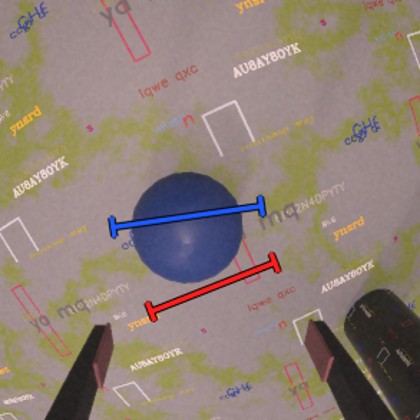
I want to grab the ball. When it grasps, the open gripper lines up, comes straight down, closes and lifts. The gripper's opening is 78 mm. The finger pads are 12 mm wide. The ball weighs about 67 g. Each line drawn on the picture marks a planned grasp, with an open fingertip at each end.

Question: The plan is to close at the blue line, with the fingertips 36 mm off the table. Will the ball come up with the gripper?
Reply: Yes
